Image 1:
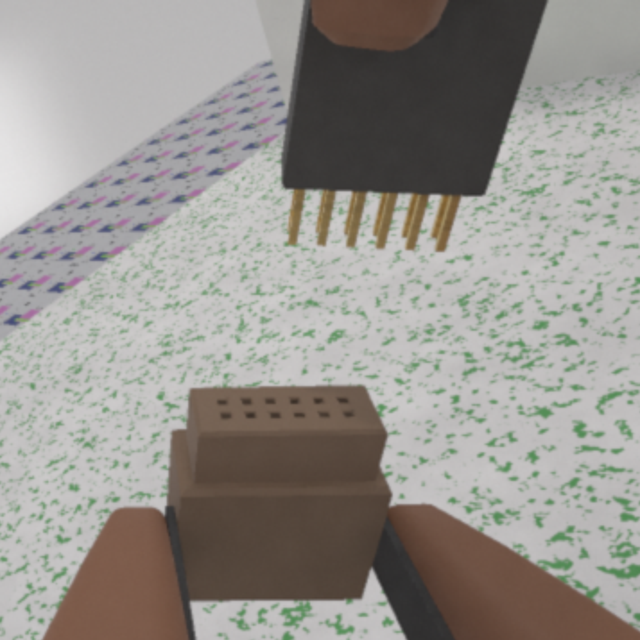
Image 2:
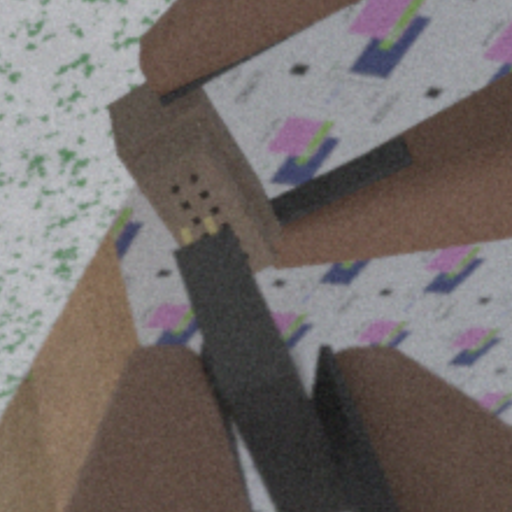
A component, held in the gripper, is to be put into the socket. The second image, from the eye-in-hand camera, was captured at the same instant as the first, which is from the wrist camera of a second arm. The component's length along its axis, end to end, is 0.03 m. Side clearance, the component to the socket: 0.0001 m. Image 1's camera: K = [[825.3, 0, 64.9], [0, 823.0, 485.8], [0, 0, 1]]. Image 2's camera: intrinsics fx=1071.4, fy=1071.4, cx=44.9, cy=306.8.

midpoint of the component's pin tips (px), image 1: [363, 239]
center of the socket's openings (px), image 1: [285, 407]
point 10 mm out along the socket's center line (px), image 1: [299, 322]
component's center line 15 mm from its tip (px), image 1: [404, 60]
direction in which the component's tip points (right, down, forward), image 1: [0.03, 0.74, 0.68]
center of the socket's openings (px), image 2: [211, 224]
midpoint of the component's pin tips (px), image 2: [217, 275]
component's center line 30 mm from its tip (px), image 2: [291, 457]
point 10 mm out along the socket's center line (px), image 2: [224, 265]
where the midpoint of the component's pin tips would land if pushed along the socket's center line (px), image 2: [194, 195]
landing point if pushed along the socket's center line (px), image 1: [328, 407]
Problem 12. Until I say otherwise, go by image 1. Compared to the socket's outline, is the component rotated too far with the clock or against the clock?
with
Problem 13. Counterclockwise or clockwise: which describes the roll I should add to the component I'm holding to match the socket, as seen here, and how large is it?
Counterclockwise, 9.1°.
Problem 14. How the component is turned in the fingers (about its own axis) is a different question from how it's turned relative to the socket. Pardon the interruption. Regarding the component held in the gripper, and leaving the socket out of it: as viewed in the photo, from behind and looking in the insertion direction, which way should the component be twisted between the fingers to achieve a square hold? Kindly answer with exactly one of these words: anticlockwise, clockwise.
clockwise
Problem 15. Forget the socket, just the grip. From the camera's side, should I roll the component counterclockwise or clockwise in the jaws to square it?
clockwise
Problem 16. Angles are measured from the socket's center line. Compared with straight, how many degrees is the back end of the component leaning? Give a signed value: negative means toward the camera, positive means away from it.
-2.8°
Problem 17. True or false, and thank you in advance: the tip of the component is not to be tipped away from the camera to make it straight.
True
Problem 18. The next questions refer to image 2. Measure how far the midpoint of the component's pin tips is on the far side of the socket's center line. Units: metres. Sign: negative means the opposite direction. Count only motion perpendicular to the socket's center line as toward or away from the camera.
-0.0044
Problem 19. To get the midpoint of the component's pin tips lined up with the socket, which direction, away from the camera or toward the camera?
away
